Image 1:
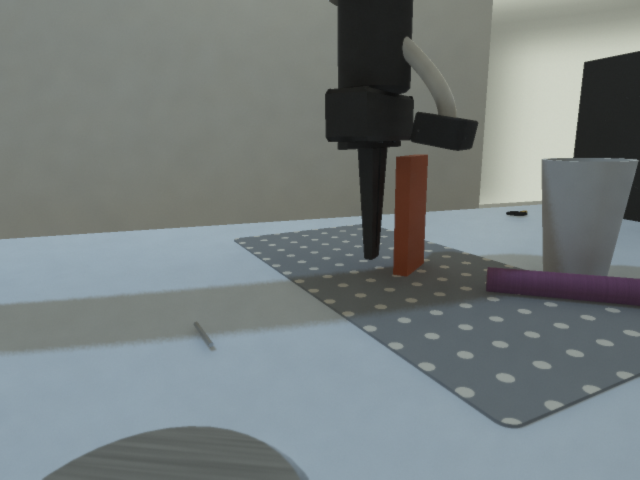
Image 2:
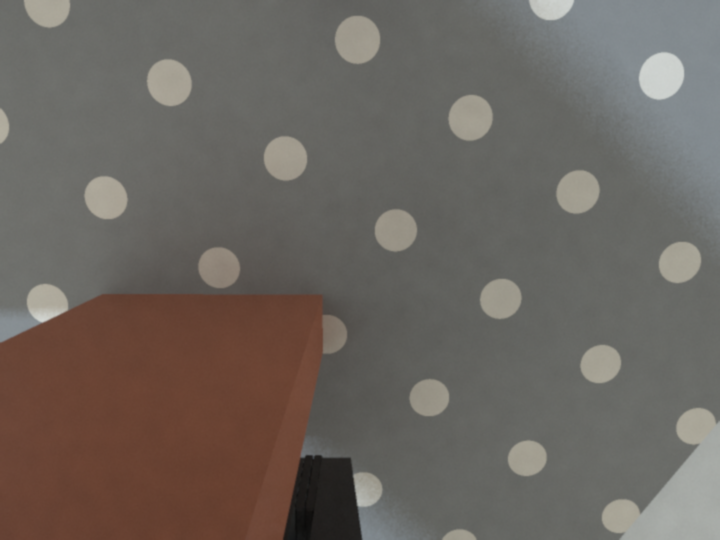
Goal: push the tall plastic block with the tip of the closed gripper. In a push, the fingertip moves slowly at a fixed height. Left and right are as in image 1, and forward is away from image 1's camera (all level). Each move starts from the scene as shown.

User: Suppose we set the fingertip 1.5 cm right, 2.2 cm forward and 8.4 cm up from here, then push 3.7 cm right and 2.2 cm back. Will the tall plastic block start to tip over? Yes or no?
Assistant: Yes

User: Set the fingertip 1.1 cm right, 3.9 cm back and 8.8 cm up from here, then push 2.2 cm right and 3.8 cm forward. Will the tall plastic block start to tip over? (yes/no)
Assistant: yes
